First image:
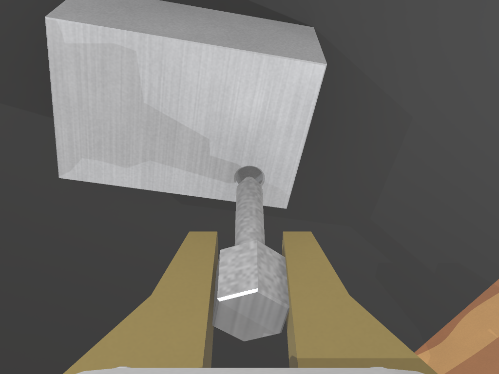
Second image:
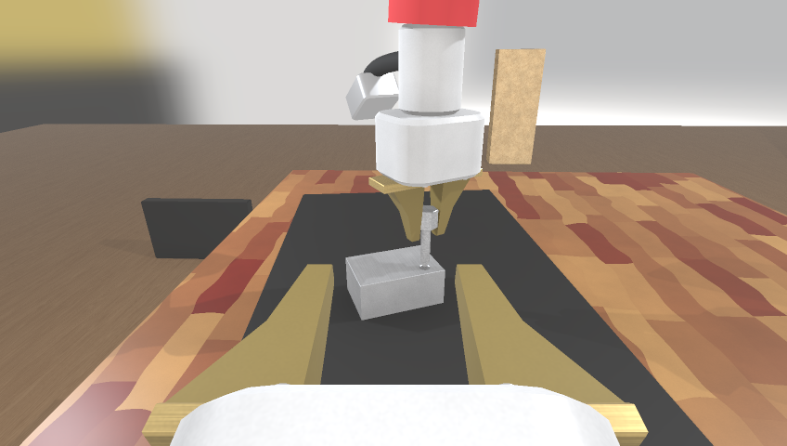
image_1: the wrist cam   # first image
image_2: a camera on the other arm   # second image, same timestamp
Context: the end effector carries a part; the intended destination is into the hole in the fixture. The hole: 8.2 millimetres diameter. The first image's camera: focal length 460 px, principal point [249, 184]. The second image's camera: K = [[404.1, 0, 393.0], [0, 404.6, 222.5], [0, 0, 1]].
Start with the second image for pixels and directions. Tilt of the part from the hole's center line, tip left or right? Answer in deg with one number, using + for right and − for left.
0
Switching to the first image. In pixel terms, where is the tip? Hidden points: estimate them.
[249, 181]
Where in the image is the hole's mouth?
[249, 178]
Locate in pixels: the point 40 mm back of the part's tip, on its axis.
[250, 282]
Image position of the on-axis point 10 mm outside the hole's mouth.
[249, 198]
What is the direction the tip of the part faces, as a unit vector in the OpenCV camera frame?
[0.00, -0.59, 0.81]
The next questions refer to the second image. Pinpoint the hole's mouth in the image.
[424, 267]
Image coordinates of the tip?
[424, 265]
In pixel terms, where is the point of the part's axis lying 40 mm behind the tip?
[426, 220]
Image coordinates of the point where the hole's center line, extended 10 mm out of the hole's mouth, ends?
[425, 256]
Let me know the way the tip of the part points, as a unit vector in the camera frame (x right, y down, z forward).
[0.00, 0.92, 0.40]
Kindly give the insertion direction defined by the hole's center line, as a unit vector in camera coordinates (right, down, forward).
[0.01, 0.92, 0.40]
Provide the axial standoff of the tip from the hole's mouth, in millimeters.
1 mm
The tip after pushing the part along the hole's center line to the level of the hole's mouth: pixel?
[424, 267]
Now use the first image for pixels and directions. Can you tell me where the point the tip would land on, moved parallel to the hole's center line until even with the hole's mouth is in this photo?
[249, 178]
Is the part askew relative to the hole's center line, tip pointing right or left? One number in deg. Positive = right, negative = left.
0
